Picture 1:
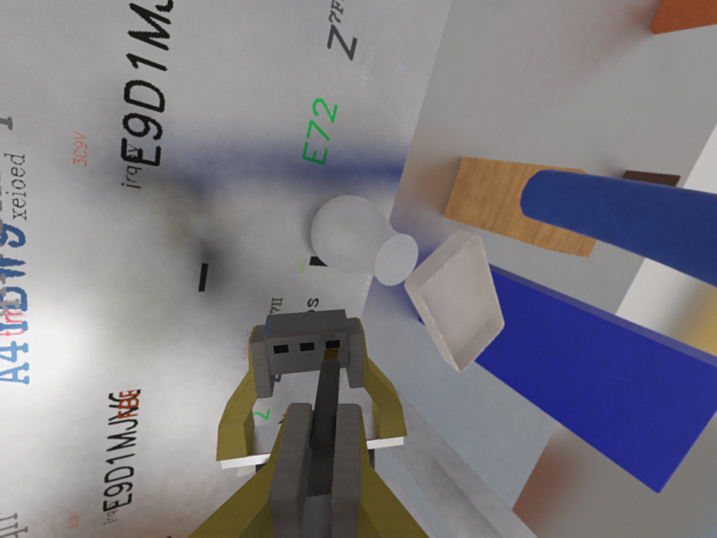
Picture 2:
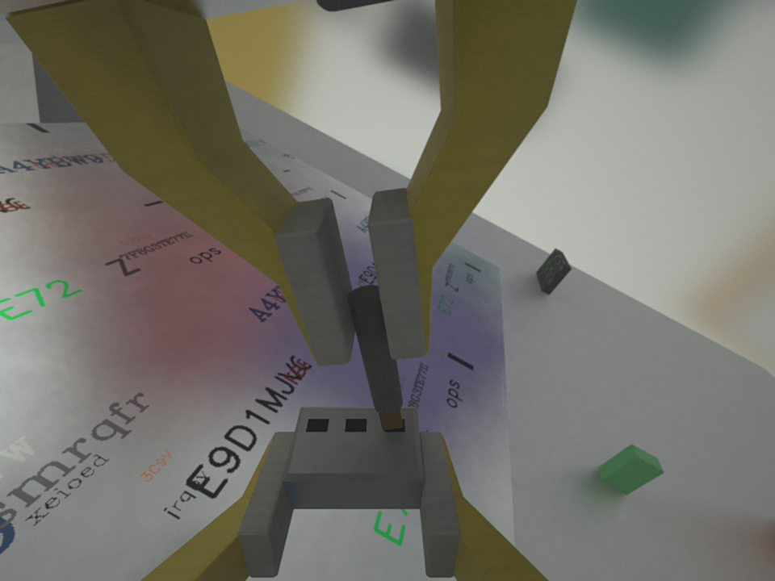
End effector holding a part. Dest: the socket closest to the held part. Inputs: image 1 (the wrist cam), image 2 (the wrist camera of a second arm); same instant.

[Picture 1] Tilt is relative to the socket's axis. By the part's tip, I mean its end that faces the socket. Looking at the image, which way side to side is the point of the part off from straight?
Right

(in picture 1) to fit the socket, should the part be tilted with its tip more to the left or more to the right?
left

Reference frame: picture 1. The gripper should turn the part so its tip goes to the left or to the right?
So the tip goes to the left.

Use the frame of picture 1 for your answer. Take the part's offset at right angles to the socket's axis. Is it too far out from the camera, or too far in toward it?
Too far out from the camera, 1.5 mm.

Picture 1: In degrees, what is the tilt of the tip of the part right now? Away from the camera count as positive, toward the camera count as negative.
+2°

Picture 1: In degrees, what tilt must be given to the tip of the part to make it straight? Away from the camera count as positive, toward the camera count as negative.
-2°

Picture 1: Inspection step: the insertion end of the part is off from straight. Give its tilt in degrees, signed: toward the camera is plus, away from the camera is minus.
-2°

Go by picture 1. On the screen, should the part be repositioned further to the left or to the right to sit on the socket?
It should be repositioned further to the right.
